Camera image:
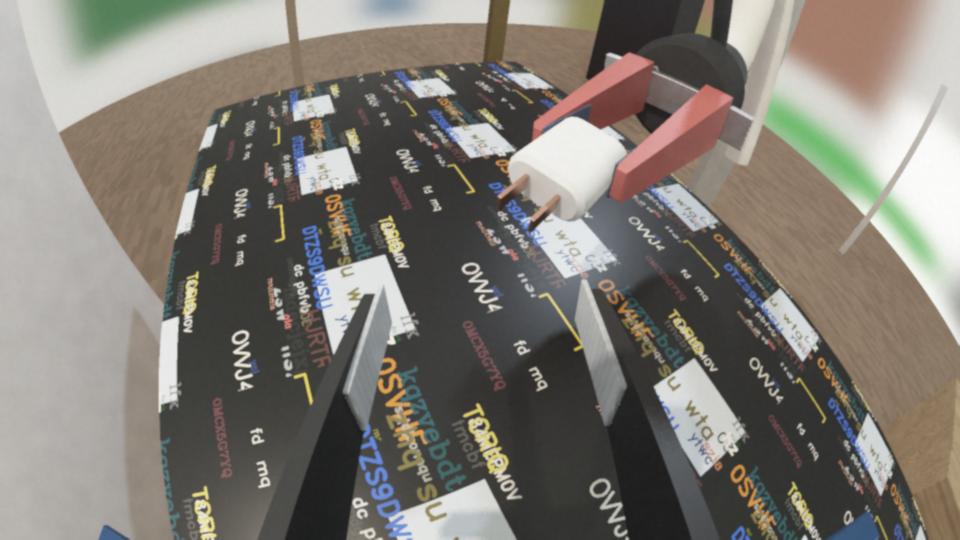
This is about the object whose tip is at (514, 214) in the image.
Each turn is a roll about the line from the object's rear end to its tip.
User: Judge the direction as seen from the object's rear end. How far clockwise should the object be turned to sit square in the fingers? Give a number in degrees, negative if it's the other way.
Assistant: 9
